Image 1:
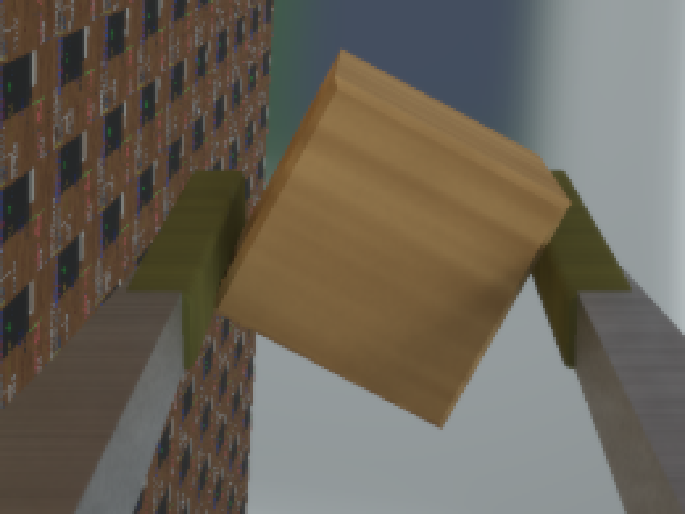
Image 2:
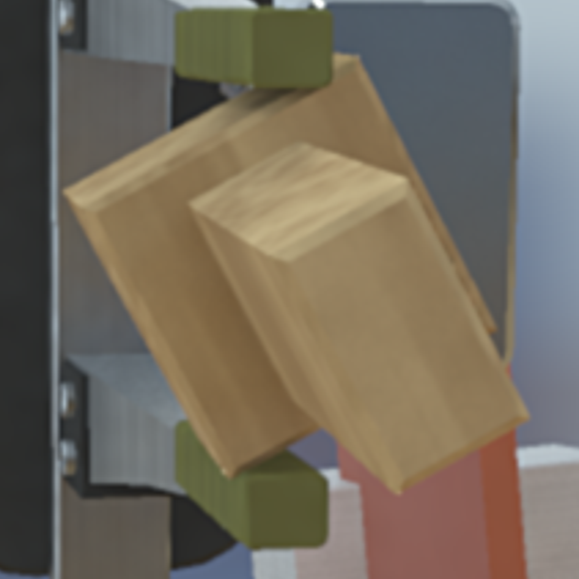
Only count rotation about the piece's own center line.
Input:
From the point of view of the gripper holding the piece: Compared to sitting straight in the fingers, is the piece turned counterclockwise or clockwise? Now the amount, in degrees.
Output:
clockwise, 28 degrees
